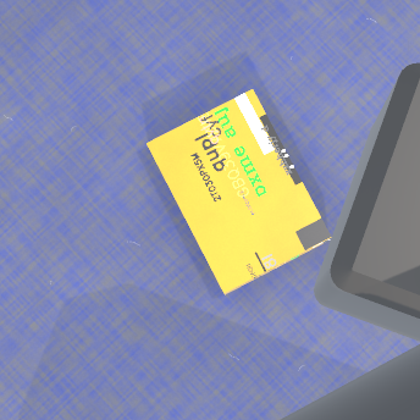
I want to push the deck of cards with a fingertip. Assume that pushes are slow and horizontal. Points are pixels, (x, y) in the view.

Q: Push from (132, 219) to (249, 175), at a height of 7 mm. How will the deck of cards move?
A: It slides, and turns clockwise by about 30° (seen from above).
